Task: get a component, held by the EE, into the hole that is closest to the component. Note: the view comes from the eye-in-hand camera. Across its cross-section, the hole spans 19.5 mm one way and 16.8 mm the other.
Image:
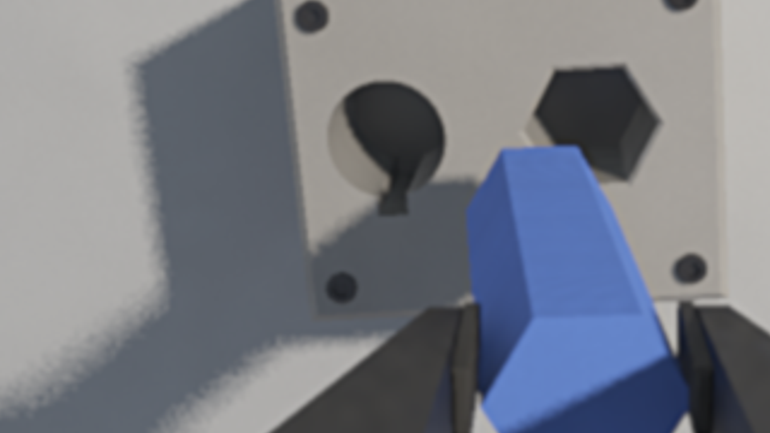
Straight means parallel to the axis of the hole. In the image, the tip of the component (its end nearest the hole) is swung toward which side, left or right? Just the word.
left
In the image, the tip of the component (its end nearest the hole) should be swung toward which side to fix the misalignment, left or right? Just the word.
right
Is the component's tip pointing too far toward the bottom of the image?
No
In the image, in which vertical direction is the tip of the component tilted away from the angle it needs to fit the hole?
Up
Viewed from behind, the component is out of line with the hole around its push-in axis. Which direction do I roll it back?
Counterclockwise
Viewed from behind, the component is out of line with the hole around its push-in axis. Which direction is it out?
Clockwise
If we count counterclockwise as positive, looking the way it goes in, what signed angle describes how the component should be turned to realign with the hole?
3°
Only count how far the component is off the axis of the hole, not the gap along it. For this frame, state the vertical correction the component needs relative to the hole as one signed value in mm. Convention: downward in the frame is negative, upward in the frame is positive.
+7.0 mm
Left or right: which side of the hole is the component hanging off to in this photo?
left
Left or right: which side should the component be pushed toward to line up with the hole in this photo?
right
